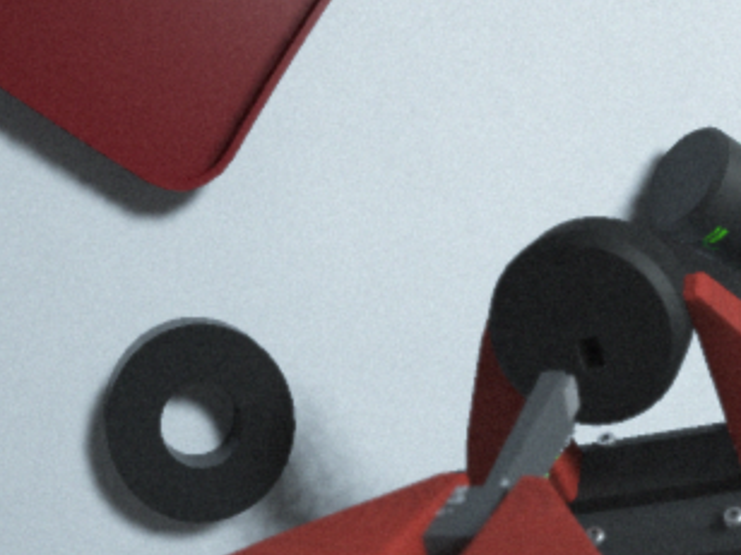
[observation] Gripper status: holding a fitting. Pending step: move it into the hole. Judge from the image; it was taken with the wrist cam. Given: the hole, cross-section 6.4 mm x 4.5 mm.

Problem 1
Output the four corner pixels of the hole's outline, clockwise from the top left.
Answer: (575, 340), (597, 336), (605, 366), (584, 370)
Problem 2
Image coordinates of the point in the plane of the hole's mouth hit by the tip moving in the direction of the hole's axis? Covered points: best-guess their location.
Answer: (596, 346)
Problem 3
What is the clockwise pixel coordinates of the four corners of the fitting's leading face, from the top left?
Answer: (551, 376), (574, 374), (580, 406), (557, 408)
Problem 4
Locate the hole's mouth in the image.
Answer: (590, 353)
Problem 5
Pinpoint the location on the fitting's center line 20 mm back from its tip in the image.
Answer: (537, 438)
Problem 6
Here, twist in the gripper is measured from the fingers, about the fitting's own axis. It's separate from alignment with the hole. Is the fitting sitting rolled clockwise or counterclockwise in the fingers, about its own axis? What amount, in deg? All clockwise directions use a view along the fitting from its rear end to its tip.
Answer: 4 degrees counterclockwise
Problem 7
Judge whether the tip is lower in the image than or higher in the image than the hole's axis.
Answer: Higher
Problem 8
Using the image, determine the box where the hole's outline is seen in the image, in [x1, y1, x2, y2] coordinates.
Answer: [575, 336, 605, 370]
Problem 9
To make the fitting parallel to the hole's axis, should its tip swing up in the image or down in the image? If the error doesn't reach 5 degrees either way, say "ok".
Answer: ok
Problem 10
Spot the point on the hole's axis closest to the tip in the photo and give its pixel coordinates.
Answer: (558, 400)
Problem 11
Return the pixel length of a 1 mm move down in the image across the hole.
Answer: 4.8
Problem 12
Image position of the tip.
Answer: (565, 391)
